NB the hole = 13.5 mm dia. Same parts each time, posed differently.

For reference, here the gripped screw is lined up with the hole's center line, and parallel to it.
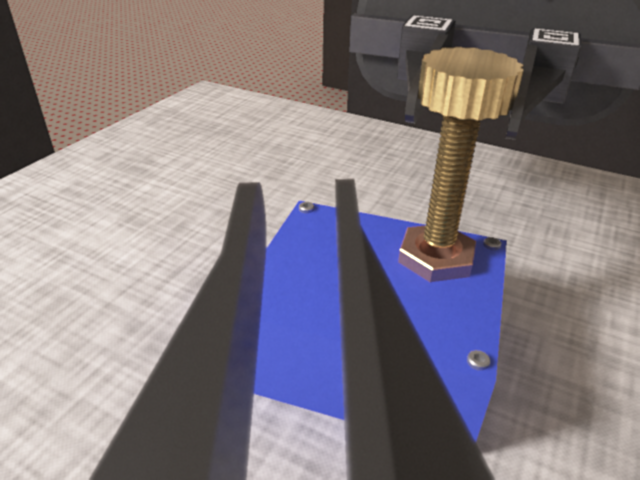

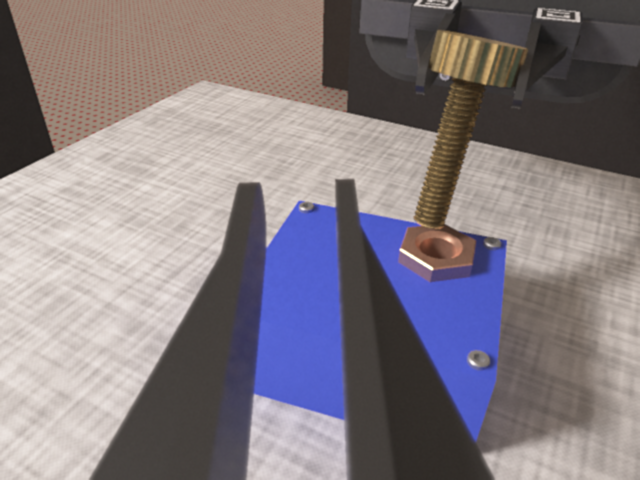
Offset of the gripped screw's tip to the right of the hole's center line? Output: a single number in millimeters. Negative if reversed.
-5

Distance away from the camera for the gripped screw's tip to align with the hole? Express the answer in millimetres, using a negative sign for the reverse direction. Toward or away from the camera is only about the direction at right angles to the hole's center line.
-4

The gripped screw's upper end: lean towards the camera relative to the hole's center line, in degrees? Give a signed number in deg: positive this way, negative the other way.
-13

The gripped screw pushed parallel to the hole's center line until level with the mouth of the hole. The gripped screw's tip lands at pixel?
(426, 236)

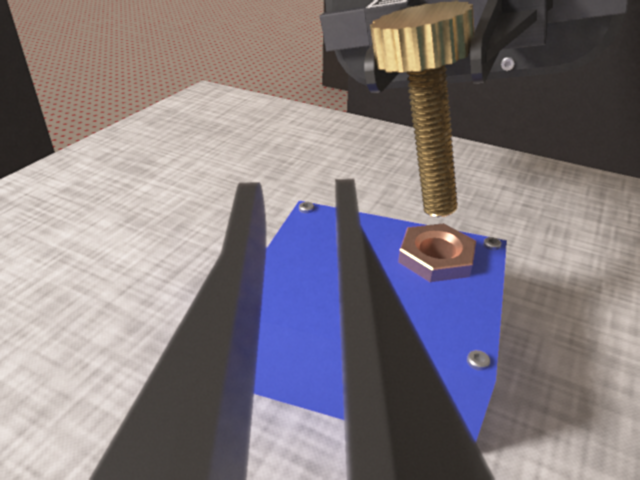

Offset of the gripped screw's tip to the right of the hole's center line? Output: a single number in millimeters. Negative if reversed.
-2

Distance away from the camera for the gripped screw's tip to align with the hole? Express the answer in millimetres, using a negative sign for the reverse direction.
2

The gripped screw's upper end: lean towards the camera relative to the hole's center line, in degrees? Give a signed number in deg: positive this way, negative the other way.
-1

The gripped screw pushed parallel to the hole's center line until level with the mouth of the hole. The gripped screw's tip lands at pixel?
(433, 247)

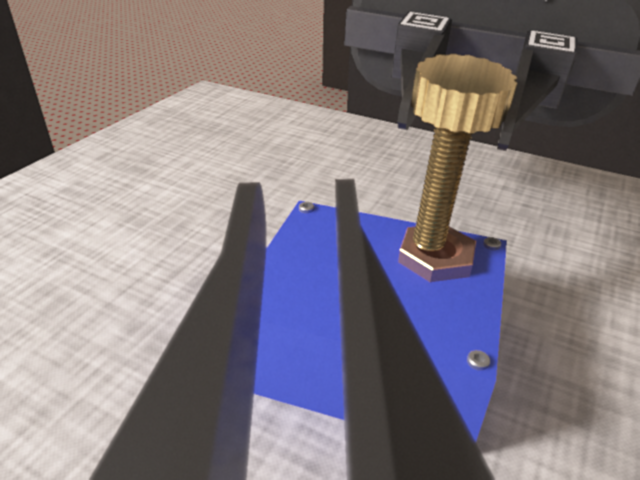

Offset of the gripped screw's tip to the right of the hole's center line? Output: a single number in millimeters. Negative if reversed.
-4

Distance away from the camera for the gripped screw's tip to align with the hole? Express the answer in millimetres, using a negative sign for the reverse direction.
0

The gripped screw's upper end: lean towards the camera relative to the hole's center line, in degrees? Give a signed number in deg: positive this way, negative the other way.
3

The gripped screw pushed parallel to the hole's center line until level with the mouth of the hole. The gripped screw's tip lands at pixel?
(428, 242)

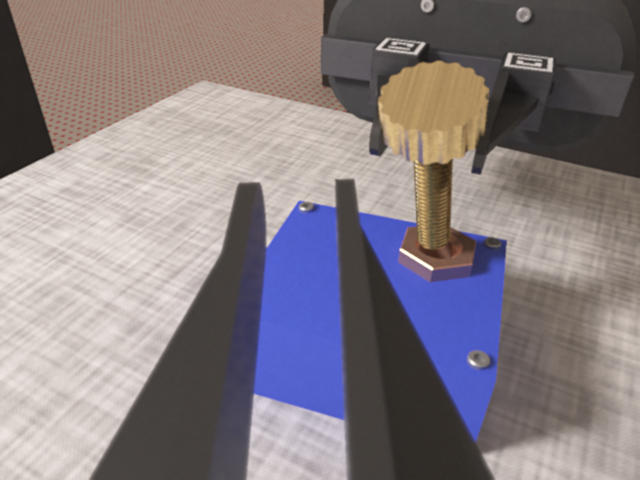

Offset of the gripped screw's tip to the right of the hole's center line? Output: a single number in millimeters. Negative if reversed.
-2

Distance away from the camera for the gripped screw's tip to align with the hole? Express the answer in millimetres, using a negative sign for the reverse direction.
2

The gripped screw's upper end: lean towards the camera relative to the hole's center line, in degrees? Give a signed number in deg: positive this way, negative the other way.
19

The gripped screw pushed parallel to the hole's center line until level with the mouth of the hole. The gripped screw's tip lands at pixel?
(431, 245)

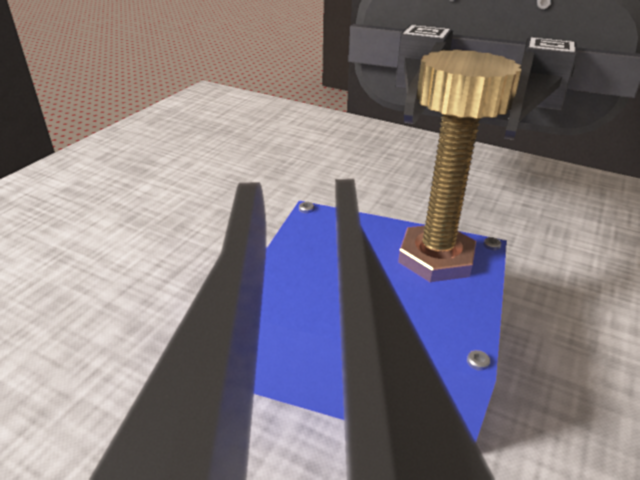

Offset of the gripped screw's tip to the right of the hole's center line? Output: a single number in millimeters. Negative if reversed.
0

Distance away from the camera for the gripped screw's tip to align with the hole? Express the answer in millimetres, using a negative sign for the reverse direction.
2

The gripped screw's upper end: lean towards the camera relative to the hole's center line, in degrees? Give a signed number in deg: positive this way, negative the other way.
-3

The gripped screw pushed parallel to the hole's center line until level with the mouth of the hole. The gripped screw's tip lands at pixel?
(437, 247)

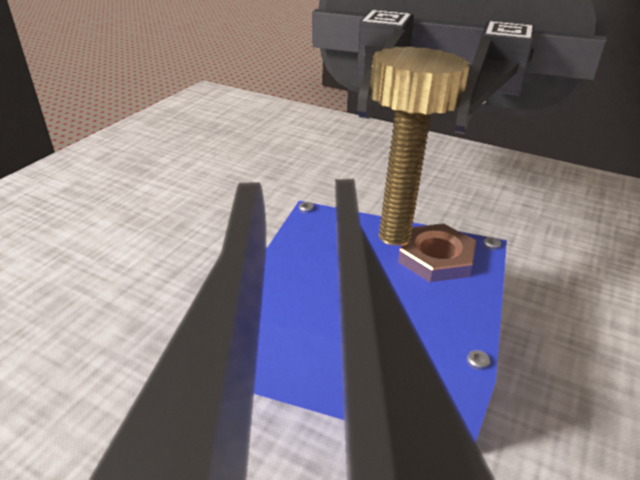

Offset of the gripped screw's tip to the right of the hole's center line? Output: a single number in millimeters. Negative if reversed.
-16

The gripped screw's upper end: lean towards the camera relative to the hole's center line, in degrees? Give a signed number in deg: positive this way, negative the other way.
-3

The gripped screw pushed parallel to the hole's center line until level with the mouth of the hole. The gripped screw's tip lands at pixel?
(393, 242)

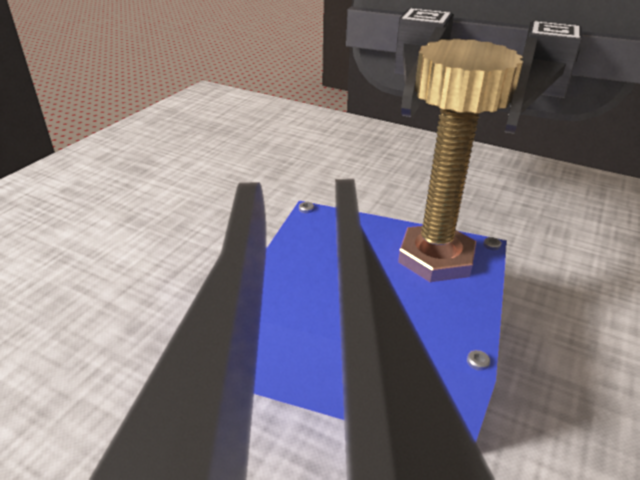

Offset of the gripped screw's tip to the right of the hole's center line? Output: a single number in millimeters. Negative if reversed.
-1

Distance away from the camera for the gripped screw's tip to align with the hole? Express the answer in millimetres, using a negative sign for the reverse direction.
3

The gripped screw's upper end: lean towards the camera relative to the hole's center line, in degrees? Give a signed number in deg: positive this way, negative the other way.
0

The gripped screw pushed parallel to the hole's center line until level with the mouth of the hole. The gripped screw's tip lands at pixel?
(435, 248)
